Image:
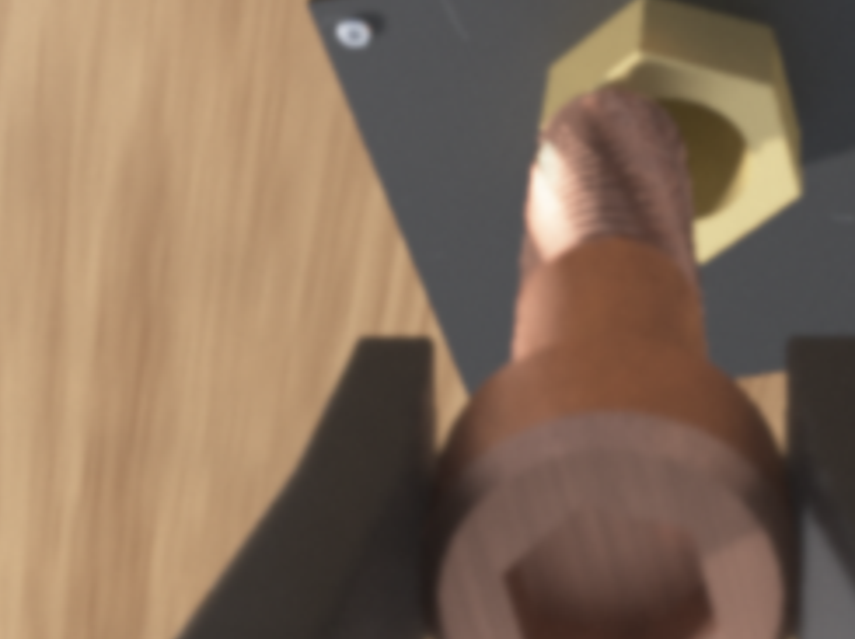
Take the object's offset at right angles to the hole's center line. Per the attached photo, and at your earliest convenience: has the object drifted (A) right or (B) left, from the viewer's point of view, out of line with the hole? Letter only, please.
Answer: B
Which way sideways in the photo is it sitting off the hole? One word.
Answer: left
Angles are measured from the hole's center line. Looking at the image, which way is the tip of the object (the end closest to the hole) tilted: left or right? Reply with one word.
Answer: left
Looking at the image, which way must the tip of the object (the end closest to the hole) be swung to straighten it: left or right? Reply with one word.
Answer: right
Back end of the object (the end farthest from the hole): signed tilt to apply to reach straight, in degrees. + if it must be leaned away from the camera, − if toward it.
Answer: 17°
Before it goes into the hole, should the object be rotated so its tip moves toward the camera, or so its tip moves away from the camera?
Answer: It should be rotated so its tip moves toward the camera.
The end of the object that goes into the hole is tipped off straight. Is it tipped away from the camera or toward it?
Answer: away
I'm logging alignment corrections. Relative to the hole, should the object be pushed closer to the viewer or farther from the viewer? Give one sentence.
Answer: It should be pushed farther from the viewer.
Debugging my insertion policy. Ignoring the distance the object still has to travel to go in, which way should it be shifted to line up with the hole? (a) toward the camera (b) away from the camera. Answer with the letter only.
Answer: b
